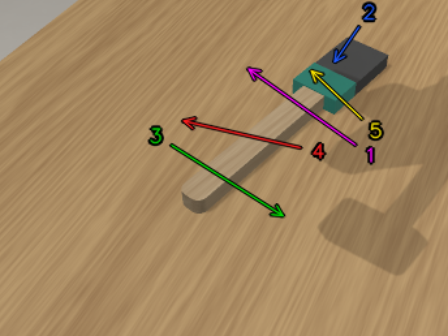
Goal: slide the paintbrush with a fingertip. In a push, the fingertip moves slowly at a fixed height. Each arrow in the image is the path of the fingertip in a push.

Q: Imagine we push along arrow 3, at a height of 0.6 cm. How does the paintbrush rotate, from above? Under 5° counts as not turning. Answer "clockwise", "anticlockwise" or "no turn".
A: anticlockwise
